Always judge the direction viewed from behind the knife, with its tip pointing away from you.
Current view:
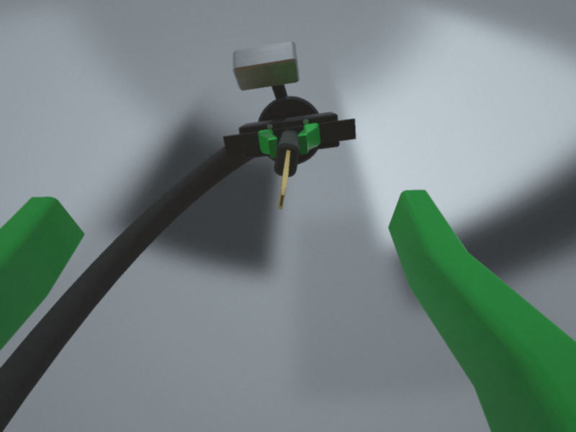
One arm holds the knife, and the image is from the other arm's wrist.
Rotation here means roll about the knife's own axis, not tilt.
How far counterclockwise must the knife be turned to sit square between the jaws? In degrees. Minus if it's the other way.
-18
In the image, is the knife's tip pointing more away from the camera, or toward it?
Toward
